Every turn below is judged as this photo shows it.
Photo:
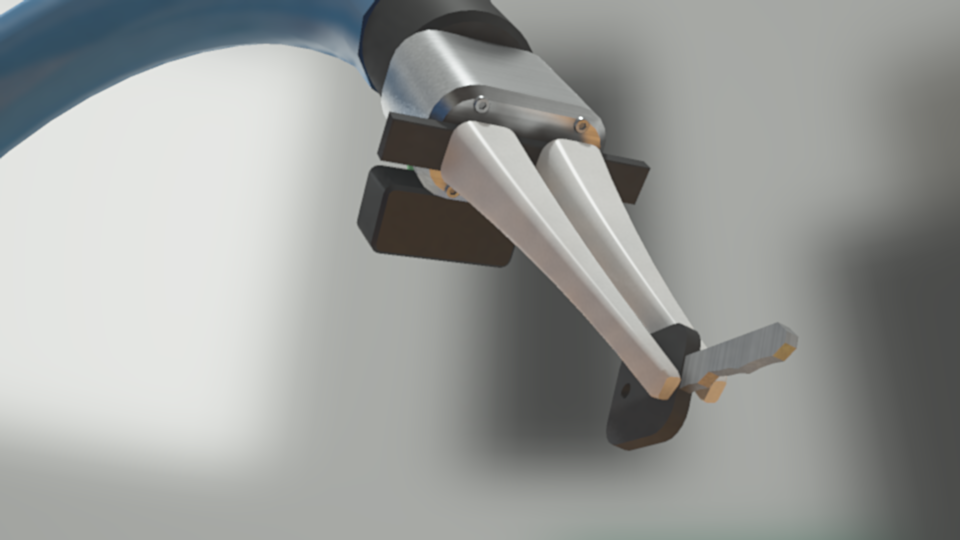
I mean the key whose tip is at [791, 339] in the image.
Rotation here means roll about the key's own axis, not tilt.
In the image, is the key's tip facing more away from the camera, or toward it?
Toward
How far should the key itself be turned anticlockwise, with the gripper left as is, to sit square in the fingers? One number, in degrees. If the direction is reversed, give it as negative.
18
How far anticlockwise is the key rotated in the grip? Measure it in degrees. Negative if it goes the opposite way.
-18
